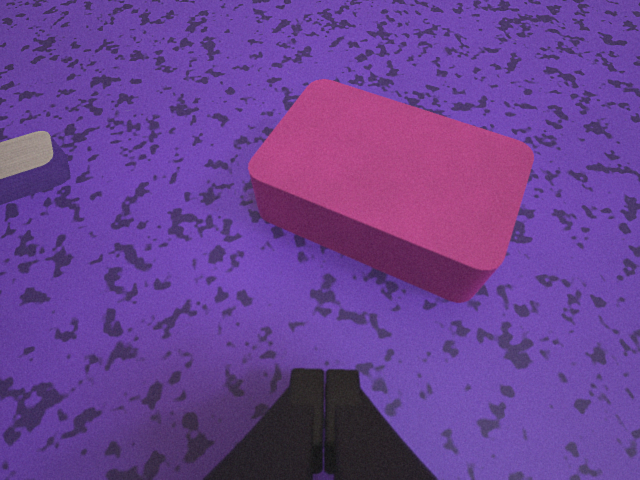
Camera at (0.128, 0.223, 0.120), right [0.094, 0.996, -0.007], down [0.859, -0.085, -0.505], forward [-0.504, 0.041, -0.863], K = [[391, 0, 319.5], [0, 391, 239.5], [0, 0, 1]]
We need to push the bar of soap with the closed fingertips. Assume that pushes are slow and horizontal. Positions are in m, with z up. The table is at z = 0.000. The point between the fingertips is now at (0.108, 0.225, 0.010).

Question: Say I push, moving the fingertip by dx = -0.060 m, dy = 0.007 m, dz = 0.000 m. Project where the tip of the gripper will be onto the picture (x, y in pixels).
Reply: (327, 200)

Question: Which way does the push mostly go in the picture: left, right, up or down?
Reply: up

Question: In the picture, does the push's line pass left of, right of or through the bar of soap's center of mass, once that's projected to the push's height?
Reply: Left of it

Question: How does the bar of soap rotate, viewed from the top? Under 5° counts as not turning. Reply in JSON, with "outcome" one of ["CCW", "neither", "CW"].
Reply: {"outcome": "CW"}

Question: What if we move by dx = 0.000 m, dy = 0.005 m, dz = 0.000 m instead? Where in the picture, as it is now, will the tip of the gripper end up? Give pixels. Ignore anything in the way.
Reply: (344, 380)

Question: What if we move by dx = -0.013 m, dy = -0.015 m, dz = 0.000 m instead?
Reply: (266, 341)

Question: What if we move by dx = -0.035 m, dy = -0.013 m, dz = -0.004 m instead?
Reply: (274, 275)

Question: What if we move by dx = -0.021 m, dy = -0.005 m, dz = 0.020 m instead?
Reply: (296, 282)

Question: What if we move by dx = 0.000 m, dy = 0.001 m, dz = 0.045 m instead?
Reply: (334, 331)
